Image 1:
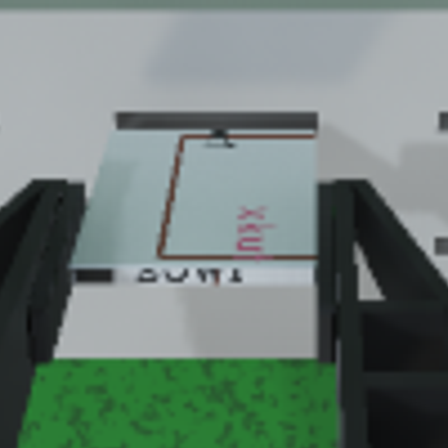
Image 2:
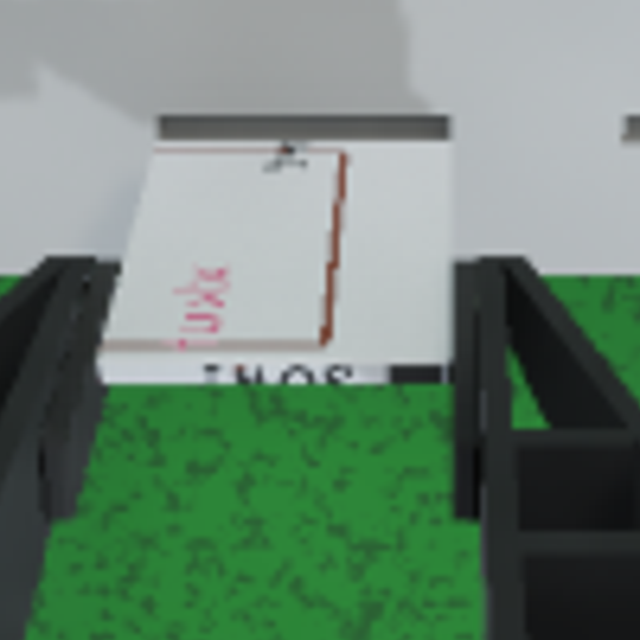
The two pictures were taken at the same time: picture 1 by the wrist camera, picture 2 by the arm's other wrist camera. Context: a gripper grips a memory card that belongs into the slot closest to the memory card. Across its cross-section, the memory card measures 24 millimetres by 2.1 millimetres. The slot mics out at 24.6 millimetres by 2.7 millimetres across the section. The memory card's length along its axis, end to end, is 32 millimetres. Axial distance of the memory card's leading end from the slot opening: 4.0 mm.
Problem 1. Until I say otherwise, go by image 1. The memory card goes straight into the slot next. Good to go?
Yes. It's lined up and straight, so slide it straight in.
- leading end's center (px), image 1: (213, 136)
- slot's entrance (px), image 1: (217, 121)
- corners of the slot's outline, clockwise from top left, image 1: (114, 111), (319, 111), (319, 131), (115, 131)
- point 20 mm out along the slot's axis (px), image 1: (205, 199)
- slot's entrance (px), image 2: (304, 128)
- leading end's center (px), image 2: (303, 150)
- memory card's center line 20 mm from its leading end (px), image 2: (286, 280)
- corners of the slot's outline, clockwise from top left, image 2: (156, 114), (451, 114), (451, 142), (158, 142)
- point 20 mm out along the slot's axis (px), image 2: (287, 252)
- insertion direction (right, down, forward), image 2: [0.00, -0.41, 0.91]
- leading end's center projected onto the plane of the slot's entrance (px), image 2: (306, 127)
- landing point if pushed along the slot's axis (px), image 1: (215, 122)
